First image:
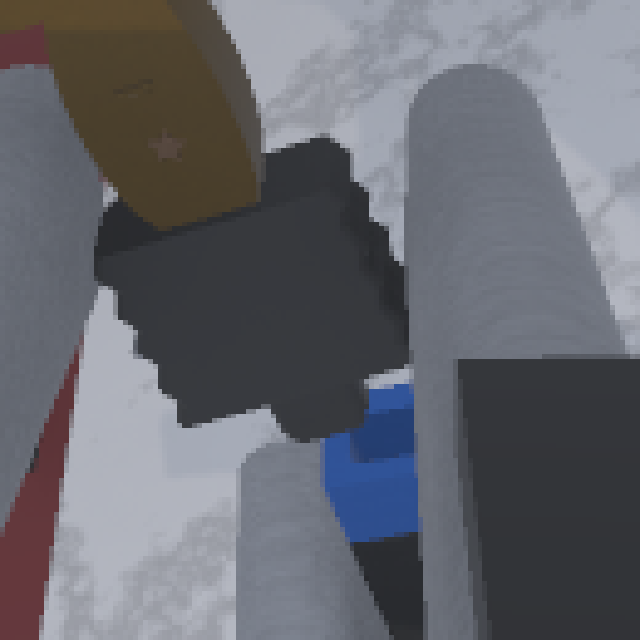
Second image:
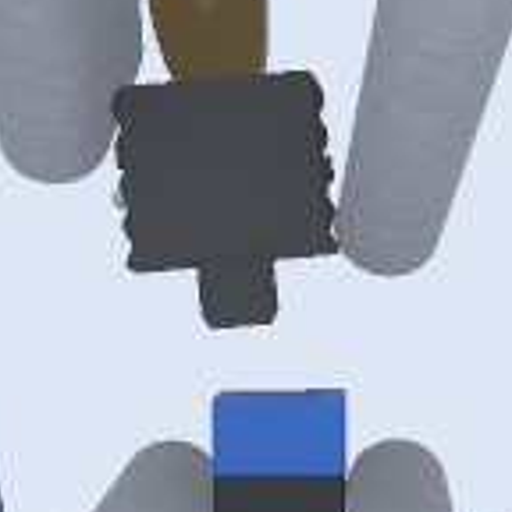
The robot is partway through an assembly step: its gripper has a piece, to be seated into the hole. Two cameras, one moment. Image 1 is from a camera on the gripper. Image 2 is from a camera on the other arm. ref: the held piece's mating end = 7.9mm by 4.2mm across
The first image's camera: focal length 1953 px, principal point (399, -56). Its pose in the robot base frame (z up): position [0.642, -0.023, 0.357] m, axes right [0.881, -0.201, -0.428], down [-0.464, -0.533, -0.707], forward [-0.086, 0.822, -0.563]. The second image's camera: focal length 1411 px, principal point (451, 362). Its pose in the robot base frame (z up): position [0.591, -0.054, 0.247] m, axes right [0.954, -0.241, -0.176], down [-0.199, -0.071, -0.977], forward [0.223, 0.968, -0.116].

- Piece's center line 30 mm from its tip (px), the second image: (213, 42)

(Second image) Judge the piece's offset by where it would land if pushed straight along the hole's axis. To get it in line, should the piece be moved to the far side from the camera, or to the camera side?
To the far side from the camera, 4.2 mm.
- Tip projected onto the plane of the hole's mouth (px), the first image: (356, 477)
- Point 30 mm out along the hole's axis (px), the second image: (278, 114)

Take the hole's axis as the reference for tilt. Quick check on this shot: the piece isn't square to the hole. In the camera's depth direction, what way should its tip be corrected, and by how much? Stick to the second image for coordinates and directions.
Away from the camera, 8.2°
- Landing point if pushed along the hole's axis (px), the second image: (242, 399)
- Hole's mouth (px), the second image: (280, 394)
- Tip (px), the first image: (331, 422)

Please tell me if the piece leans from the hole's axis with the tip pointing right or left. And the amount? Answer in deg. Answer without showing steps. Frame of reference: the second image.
Right, 5.1°
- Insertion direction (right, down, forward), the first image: [0.26, 0.77, 0.58]
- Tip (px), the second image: (241, 325)
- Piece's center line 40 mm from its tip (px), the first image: (136, 48)
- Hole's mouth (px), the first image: (396, 429)
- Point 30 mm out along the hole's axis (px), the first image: (299, 194)
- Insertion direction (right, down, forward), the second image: [0.00, 1.00, 0.09]
